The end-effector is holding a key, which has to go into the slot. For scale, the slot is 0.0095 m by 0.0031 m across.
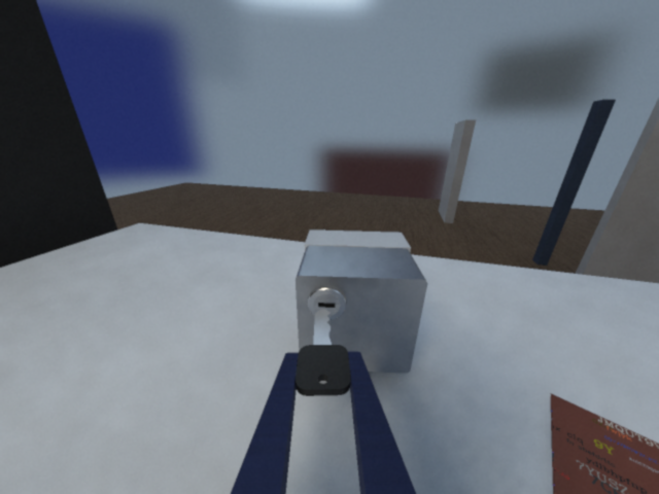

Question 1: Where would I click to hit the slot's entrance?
(326, 305)
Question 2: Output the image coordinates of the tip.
(323, 311)
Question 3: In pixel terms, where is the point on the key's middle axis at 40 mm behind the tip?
(323, 376)
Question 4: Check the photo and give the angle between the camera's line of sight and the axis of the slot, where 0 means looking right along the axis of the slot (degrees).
37 degrees
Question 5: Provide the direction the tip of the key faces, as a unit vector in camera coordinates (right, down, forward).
[-0.03, -0.40, 0.91]
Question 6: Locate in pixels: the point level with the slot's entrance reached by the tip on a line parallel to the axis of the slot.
(323, 306)
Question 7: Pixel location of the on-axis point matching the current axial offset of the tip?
(326, 309)
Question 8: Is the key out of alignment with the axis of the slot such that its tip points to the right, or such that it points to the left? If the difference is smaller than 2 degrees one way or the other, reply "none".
Left
